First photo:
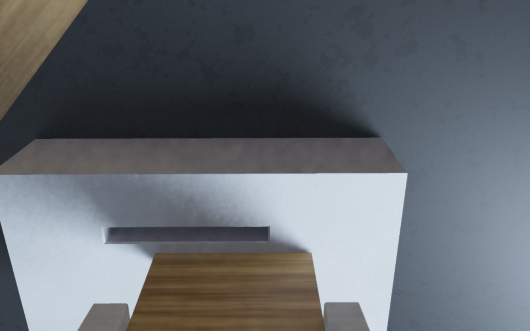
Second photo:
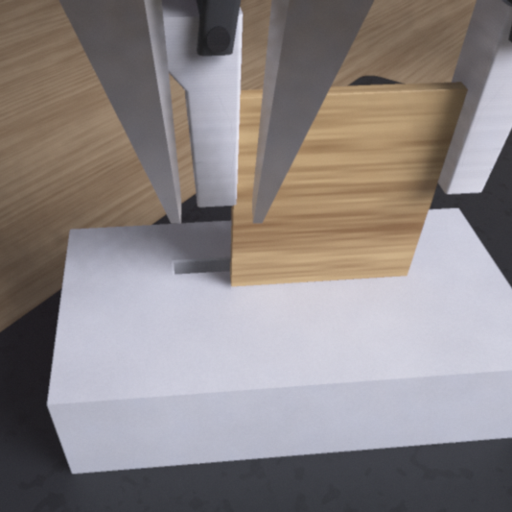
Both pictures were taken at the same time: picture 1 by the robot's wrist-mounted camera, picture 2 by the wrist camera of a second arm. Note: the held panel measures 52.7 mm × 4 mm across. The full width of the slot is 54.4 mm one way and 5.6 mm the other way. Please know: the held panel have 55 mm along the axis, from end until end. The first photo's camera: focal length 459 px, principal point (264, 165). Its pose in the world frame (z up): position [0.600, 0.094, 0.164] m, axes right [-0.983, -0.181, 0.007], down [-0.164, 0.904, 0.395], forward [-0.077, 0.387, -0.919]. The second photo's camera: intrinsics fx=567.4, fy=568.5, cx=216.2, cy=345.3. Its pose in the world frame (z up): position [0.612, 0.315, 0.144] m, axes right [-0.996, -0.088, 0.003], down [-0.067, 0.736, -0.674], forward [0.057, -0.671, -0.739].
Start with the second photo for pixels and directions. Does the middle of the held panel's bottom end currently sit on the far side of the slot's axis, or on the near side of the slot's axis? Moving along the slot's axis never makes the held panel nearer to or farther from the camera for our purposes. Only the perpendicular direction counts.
near side

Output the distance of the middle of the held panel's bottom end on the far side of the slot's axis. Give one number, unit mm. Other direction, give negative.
-4.5

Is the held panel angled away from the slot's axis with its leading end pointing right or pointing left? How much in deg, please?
0 deg

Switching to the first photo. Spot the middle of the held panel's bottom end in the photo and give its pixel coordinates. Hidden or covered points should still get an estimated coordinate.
(233, 257)

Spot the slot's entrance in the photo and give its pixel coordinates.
(186, 235)

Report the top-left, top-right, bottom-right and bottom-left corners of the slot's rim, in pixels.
(102, 228), (268, 227), (268, 241), (105, 242)

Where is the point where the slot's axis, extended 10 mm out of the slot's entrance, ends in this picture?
(181, 252)

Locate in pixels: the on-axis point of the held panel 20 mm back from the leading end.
(229, 296)

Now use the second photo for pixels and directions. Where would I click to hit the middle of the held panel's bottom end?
(318, 277)

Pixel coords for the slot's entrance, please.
(262, 261)

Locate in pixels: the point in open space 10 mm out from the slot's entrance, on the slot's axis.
(264, 235)

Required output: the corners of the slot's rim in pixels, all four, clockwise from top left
(173, 261), (347, 251), (352, 262), (174, 273)

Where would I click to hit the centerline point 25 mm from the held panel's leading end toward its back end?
(331, 205)

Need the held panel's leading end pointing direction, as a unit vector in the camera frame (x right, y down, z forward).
[0.00, 0.67, 0.74]

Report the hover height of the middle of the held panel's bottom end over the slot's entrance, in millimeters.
0.2

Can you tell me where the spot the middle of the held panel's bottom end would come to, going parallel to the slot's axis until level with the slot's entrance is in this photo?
(318, 277)

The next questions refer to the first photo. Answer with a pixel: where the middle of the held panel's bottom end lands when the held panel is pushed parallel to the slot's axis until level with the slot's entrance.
(233, 257)

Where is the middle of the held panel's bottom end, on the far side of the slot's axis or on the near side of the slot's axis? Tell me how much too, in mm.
5.5 mm to the far side
